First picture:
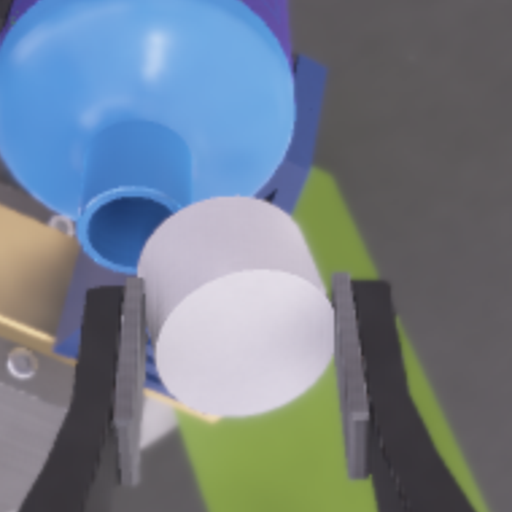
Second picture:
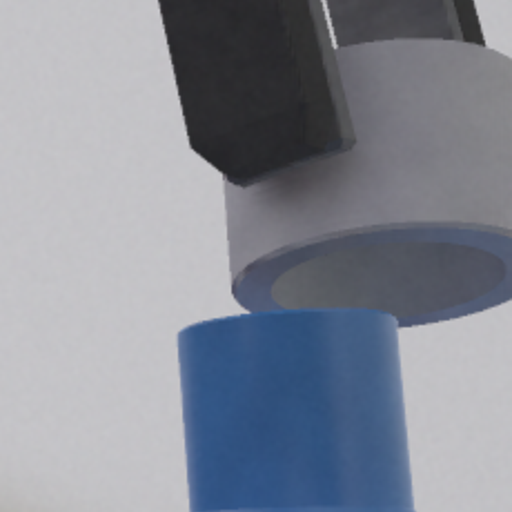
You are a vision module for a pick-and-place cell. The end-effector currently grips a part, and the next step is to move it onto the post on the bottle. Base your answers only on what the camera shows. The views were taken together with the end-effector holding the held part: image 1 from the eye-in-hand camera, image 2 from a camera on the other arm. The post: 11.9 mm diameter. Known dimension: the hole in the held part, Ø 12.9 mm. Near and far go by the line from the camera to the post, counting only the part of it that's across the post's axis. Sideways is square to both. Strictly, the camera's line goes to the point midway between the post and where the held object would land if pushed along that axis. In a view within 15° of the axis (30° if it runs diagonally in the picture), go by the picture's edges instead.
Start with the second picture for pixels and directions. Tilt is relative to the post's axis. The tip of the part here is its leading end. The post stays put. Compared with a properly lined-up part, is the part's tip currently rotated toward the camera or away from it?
The tip is rotated 12° toward the camera.

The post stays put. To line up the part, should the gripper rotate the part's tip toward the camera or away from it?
Rotate the tip 12° away from the camera.

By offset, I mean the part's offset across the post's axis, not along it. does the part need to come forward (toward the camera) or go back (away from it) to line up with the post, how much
forward, 7.2 mm

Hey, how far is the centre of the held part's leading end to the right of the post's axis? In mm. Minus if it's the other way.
5.7
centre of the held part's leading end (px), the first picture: (222, 266)
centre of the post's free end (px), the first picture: (134, 232)
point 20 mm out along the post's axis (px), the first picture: (125, 378)
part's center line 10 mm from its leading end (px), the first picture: (242, 328)
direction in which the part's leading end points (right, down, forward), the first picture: [-0.18, -0.48, 0.86]
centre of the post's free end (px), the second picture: (283, 324)
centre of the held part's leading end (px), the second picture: (385, 283)
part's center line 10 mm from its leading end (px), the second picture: (369, 142)
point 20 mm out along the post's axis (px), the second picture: (256, 10)
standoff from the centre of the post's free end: 3.2 mm
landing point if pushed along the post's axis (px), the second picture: (389, 333)
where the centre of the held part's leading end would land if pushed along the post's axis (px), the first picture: (221, 245)

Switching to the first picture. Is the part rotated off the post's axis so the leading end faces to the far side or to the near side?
far side

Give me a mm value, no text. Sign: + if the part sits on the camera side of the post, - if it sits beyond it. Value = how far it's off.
-1.4

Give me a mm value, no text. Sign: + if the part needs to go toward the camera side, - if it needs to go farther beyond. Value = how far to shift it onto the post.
1.4
